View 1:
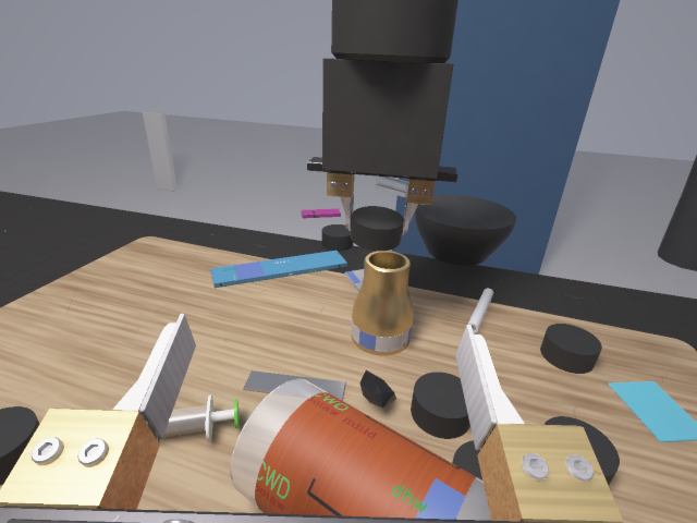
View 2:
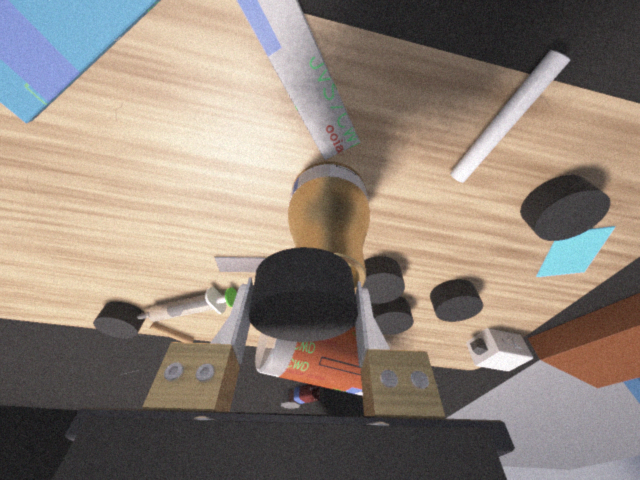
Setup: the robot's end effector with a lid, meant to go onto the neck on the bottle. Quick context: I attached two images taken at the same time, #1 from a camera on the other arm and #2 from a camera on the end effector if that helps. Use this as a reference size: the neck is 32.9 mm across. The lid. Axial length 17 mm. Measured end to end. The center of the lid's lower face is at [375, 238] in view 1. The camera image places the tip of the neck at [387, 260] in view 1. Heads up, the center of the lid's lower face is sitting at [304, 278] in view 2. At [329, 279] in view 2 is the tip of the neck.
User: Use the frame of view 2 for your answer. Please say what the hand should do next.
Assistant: Swing the lid's tail end 3° left and 5° to the near side, pivoting on its leading end. Move the lid 10.5 mm right and 13.1 mm to the far side. Then push it straight on.
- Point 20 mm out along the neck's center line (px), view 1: [389, 234]
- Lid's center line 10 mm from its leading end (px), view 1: [376, 226]
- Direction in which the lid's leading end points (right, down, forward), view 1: [-0.08, 0.84, 0.54]
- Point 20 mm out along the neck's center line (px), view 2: [330, 318]
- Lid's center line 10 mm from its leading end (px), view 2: [304, 301]
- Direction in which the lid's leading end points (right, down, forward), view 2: [-0.03, -0.73, 0.68]
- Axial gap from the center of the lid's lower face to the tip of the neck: 10.5 mm
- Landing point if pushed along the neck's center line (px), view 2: [305, 258]
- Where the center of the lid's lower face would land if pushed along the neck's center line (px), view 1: [374, 251]

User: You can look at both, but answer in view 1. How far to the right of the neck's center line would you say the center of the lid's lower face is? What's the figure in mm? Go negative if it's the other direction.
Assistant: -10.1

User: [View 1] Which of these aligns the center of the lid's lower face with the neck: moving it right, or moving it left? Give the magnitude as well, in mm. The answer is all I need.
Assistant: 10.1 mm right
